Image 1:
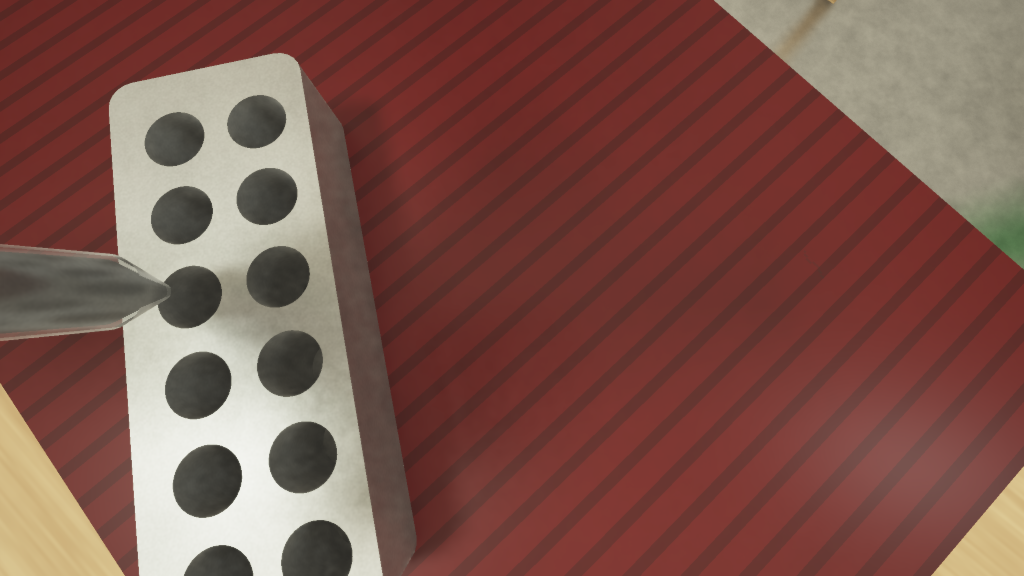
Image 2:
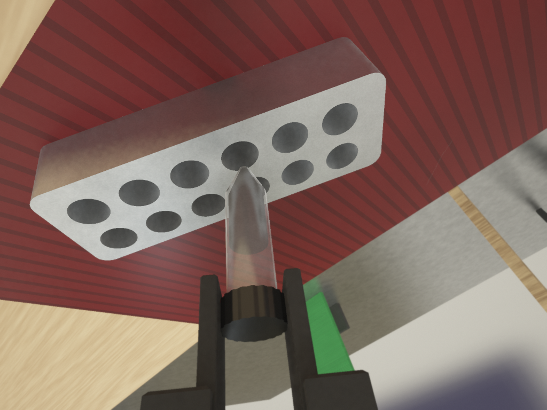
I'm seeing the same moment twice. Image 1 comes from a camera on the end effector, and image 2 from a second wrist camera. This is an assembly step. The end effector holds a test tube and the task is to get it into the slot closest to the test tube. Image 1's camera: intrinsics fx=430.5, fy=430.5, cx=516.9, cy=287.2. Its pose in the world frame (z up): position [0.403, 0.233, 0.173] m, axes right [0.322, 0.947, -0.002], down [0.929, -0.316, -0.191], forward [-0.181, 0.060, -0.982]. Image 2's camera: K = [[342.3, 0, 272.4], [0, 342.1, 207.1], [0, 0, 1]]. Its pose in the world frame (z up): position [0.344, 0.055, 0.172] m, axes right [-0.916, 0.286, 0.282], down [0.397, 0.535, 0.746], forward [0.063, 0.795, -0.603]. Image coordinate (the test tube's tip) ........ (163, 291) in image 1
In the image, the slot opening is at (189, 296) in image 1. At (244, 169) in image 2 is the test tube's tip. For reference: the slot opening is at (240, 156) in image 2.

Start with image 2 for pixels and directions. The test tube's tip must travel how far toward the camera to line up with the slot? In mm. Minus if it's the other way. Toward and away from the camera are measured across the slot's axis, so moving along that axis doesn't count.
-0.2

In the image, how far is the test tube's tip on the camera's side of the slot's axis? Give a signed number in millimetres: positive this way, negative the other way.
0.2

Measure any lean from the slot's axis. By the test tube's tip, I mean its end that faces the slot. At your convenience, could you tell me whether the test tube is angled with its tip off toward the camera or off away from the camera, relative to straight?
Away

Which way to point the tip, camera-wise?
Toward the camera.

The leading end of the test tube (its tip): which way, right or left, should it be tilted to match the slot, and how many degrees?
Left, 10°
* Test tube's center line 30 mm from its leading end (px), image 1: (18, 292)
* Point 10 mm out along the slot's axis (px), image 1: (158, 289)
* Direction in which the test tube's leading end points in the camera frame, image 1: [0.01, 0.00, 1.00]
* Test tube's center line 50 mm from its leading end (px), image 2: (251, 275)
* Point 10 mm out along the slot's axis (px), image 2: (245, 172)
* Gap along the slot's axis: 8.4 mm
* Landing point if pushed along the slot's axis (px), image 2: (239, 156)
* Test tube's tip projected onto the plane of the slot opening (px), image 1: (189, 297)

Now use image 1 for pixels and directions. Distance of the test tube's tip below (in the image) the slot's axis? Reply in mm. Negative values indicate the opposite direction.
0.2
